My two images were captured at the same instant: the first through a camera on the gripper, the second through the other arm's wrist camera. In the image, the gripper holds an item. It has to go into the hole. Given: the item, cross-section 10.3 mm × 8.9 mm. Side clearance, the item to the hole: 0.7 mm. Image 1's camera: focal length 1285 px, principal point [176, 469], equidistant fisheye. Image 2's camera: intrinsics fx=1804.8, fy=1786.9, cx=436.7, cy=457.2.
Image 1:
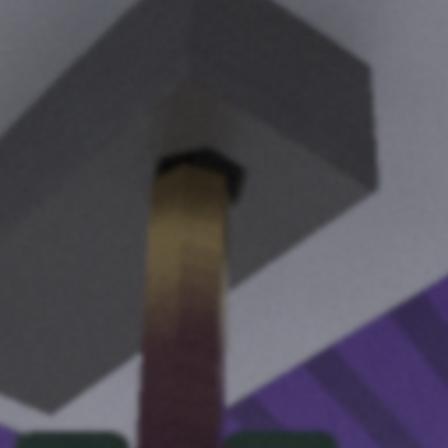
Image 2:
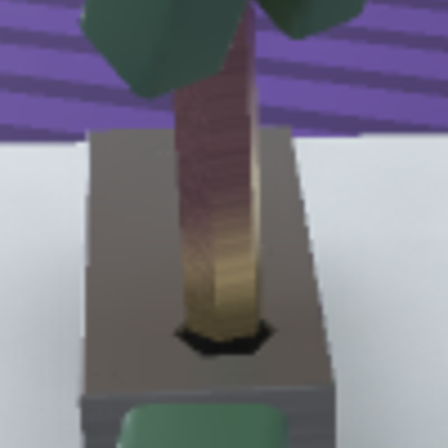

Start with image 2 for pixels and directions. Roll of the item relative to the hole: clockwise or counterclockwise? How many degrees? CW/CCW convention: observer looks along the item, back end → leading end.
counterclockwise, 18°

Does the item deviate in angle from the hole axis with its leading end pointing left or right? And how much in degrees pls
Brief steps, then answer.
Leading end at [225, 324]
30 mm back along its center line: [215, 107]
If it were straight, that would be at [218, 108]
The difference has a component of 2.5 px left
At about 8.56 px/mm, that's 2.5 / 8.56 = 0.3 mm
Its back end leans asin(0.3 / 30) = 1° that way, so its leading end points right
Answer: right, 1°

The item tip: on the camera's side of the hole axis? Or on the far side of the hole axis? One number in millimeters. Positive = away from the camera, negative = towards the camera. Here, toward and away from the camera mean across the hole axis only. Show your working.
Image 2: leading end at [225, 324], hole at [225, 331]
Image 1: leading end at [191, 188], hole at [199, 181]
Let g be the gap along the axis, d the offset away from image 2's camera, and s the offset to the right in image 2
s ≈ 0.0 mm
In image 2 it looks 1.0 mm out along the axis: 0.85 g + 0.53 d = 1.0
In image 1 it looks -0.9 mm across the axis (right is positive): -0.63 d - 0.78 s = -0.9
Solving: g = 0.3 mm, d = 1.4 mm
Answer: 1.4
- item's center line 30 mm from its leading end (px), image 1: [182, 396]
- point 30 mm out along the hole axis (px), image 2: [218, 115]
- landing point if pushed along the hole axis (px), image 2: [225, 325]
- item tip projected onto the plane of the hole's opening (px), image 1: [191, 187]
